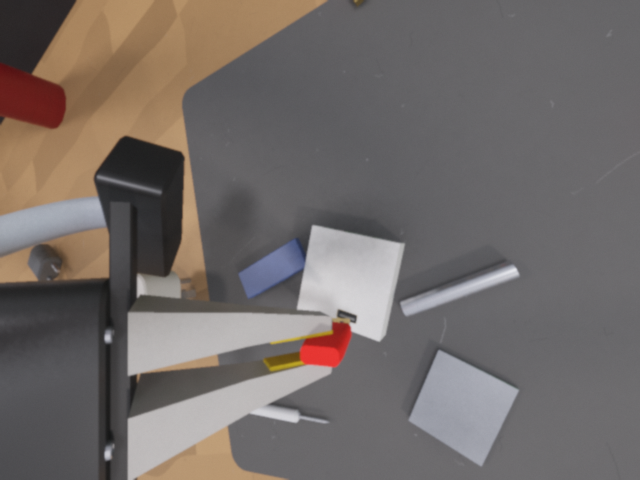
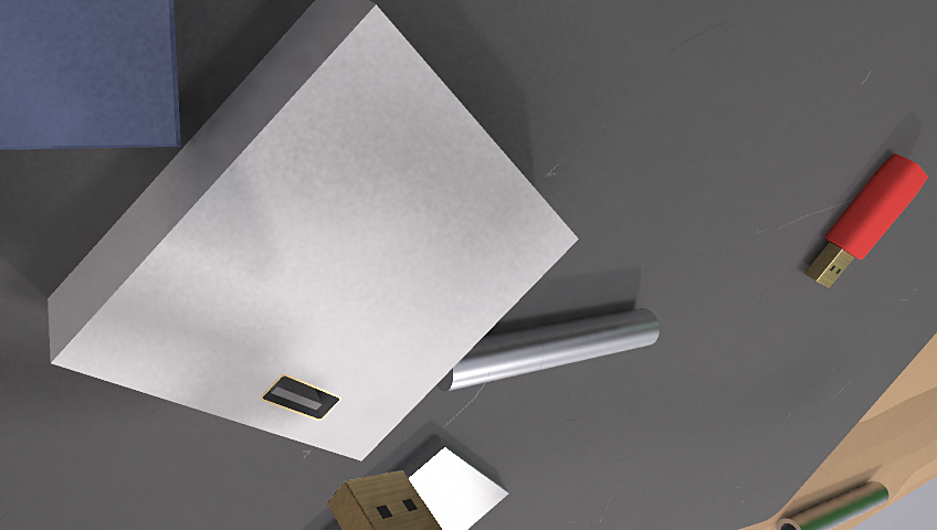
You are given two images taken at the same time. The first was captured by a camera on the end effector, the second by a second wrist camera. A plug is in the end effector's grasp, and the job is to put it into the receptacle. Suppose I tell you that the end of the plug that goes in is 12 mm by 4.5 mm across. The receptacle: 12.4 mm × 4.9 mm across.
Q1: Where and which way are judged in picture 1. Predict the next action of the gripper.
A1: Swing the plug's rear end 13 deg left and 3 deg up in the image, pivoting on its tip. Twist it 12 deg clockwise, as seen from its rear end. Shift the plug 2.7 mm left and 1.5 mm down in the image. Then push it straight in.
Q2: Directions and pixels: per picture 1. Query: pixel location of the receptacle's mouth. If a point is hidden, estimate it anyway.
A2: (346, 316)
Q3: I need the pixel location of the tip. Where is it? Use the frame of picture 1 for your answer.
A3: (338, 322)
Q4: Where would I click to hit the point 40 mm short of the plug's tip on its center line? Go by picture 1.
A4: (320, 354)
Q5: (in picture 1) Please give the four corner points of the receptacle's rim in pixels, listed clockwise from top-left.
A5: (338, 309), (357, 315), (355, 323), (336, 316)
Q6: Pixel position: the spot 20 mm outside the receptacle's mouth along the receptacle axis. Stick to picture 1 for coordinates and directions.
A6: (332, 325)
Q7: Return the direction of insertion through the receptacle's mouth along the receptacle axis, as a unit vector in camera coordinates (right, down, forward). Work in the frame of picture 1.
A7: [0.45, 0.00, 0.89]
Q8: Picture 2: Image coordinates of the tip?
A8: (366, 485)
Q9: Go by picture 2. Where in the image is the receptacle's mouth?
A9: (302, 398)
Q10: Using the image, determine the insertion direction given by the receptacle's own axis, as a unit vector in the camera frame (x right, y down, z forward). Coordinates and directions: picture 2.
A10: [-0.49, -0.55, 0.68]
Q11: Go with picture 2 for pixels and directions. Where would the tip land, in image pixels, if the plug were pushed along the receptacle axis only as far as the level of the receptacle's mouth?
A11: (322, 393)
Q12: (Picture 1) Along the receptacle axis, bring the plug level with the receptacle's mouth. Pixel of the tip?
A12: (351, 314)
